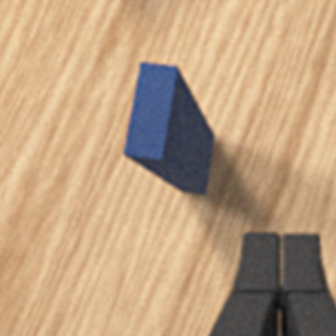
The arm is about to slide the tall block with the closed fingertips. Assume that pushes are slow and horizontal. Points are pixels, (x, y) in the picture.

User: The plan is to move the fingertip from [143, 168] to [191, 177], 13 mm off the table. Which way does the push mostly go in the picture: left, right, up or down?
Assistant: right

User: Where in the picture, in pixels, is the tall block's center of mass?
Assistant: [180, 142]

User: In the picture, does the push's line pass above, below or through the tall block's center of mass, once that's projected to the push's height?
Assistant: Below it

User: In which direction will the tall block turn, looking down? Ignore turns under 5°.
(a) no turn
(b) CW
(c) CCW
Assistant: c
